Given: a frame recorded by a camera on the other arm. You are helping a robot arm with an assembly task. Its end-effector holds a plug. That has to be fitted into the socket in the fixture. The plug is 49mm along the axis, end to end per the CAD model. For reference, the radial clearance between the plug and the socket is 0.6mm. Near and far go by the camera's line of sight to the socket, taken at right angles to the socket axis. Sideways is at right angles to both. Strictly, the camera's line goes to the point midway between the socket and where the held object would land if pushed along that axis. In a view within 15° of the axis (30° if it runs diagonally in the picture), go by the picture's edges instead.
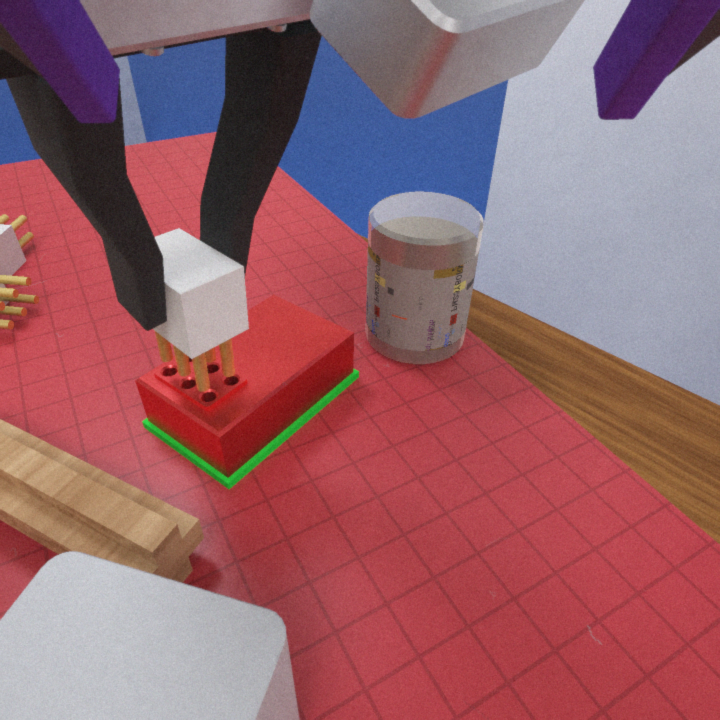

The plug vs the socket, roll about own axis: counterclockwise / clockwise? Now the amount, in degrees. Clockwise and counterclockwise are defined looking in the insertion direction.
5° clockwise
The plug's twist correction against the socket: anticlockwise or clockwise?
The twist correction is anticlockwise.
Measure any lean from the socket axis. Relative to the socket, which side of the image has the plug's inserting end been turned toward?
Left
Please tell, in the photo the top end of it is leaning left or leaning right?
right
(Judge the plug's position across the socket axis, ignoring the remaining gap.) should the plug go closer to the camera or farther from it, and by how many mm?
farther from the camera, 3.8 mm
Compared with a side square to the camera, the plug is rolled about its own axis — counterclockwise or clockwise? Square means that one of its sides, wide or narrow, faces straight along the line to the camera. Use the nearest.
Counterclockwise
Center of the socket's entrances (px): [200, 375]
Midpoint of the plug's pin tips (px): [197, 365]
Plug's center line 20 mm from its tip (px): [191, 325]
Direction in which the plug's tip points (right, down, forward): [-0.06, 0.77, 0.64]
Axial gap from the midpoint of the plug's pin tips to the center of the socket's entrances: 8.3 mm
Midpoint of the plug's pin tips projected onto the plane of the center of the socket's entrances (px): [201, 380]
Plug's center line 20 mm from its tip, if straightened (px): [188, 325]
